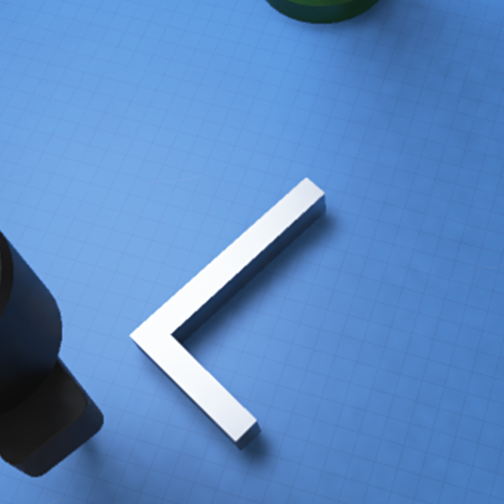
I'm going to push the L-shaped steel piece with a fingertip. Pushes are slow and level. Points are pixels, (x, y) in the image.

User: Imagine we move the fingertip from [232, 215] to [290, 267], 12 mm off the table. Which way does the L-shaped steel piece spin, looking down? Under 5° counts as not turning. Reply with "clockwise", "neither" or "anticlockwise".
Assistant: clockwise
